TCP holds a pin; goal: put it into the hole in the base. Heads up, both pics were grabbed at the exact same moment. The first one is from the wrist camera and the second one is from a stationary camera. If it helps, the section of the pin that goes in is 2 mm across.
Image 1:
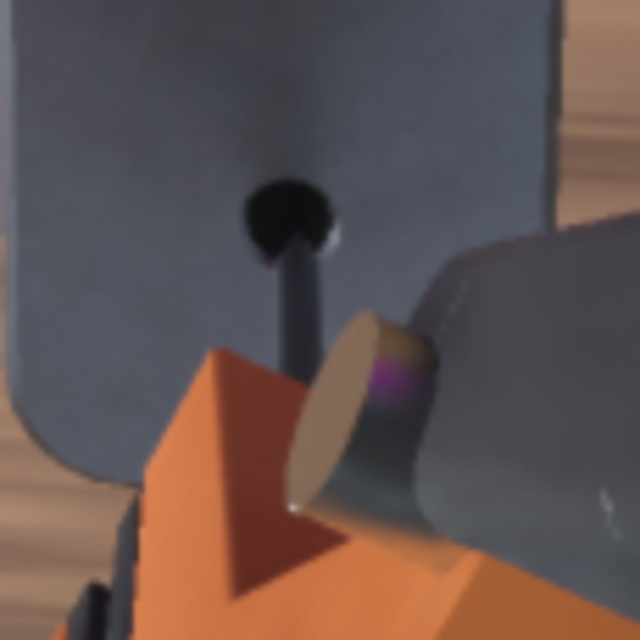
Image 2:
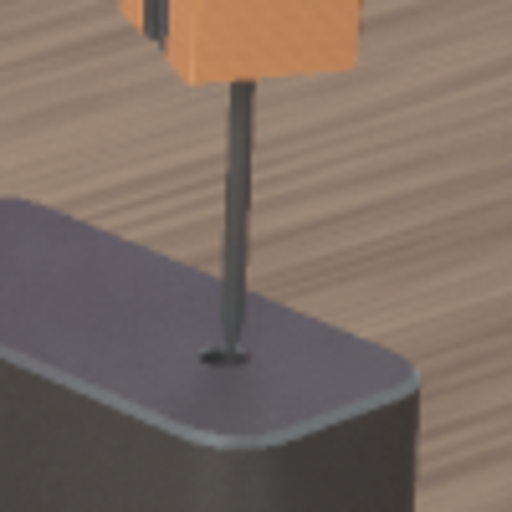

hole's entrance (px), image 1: [289, 224]
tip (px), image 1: [297, 234]
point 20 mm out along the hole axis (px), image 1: [294, 485]
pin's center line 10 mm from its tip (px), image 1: [300, 353]
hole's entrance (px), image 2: [224, 355]
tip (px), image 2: [230, 354]
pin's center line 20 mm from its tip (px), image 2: [240, 131]
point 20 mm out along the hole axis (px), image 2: [234, 132]
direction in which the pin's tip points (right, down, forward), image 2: [0.02, 0.93, 0.36]
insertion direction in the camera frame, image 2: [0.02, 0.93, 0.36]
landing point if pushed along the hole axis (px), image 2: [230, 356]
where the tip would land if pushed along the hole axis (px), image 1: [297, 232]

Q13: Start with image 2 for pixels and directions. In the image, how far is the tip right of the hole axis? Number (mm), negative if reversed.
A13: 0.5
